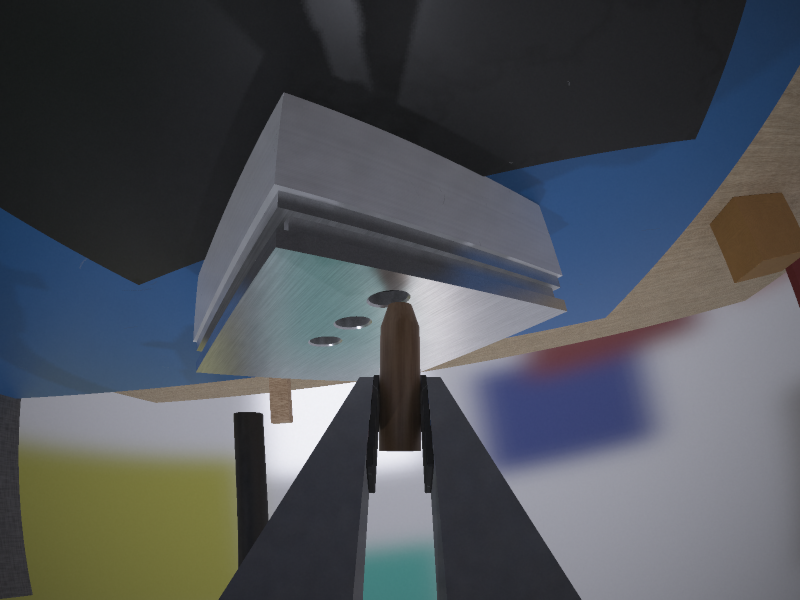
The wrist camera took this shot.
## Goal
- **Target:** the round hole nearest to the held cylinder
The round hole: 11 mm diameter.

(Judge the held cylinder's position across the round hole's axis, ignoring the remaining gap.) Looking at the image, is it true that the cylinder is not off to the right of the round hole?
No

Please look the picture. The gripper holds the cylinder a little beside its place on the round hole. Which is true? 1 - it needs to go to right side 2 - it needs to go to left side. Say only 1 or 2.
2

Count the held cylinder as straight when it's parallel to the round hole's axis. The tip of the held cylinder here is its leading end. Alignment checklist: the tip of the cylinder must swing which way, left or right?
left

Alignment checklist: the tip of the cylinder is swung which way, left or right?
right

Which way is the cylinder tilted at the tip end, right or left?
Right

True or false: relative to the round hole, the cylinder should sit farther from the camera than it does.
True

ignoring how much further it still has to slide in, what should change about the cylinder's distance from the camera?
make it farther
